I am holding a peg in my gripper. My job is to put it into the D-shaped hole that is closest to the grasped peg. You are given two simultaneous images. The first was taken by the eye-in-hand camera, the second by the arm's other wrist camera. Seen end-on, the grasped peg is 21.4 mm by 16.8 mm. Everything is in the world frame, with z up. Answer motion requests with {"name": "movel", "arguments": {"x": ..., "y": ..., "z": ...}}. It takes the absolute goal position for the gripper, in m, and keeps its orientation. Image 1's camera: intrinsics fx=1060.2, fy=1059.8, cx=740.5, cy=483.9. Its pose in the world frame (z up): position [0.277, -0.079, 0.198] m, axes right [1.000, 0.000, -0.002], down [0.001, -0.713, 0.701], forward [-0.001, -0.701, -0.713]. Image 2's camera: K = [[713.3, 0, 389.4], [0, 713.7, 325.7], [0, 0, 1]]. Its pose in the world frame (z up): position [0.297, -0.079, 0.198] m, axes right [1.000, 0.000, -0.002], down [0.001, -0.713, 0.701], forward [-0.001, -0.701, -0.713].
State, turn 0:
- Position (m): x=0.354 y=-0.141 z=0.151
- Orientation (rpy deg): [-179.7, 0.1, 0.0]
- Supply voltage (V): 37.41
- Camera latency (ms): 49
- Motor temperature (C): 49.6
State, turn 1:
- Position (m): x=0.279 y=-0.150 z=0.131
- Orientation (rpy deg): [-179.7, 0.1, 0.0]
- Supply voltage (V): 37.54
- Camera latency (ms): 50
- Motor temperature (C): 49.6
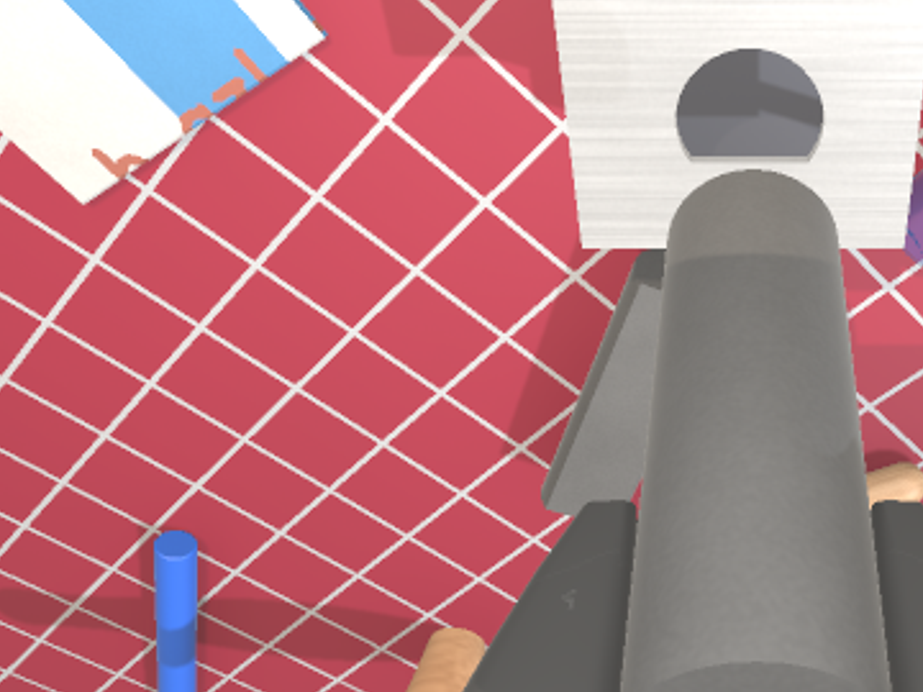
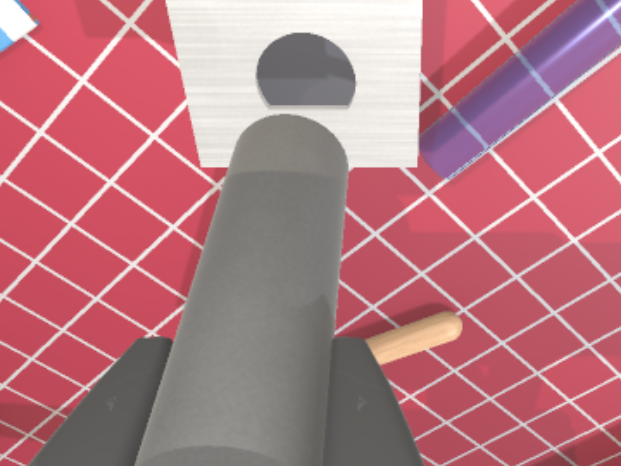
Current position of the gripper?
x=0.279 y=-0.150 z=0.131
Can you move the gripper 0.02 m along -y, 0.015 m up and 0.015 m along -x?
{"name": "movel", "arguments": {"x": 0.264, "y": -0.170, "z": 0.146}}
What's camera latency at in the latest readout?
50 ms
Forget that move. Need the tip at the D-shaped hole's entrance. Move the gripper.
{"name": "movel", "arguments": {"x": 0.279, "y": -0.150, "z": 0.096}}
